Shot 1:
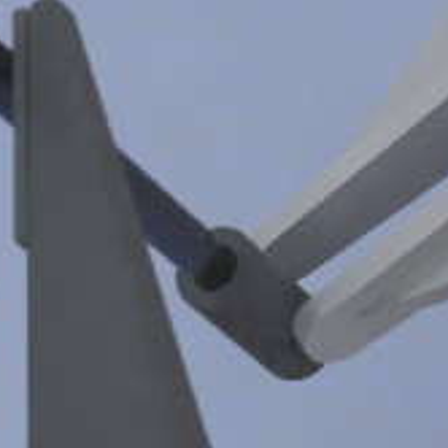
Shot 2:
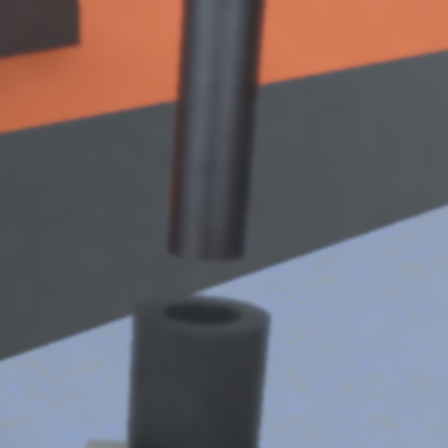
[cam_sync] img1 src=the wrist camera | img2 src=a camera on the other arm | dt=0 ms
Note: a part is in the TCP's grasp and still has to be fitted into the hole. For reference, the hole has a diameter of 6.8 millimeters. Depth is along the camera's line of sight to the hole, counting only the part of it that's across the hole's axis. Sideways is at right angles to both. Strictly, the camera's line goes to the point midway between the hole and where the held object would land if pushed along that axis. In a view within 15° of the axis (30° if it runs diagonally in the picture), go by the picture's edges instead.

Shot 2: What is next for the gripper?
It's lined up and straight, so slide it straight in.
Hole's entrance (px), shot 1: (214, 267)
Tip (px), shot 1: (193, 249)
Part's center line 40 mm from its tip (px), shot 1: (8, 86)
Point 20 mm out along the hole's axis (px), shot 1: (131, 194)
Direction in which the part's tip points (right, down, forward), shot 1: [0.60, 0.57, 0.56]
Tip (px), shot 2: (206, 252)
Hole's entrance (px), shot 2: (201, 313)
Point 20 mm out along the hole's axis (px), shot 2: (219, 64)
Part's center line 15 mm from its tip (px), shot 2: (219, 61)
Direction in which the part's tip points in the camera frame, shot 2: [-0.05, 0.90, 0.43]
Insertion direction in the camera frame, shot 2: [-0.05, 0.90, 0.43]
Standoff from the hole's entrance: 0.5 cm
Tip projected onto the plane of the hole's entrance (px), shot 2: (201, 313)
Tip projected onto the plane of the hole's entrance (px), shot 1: (214, 267)

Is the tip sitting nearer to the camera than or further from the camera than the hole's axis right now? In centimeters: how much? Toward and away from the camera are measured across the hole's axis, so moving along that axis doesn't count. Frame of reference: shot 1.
0.0 cm

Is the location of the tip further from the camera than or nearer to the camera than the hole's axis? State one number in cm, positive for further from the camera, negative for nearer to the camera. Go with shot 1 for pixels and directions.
0.0
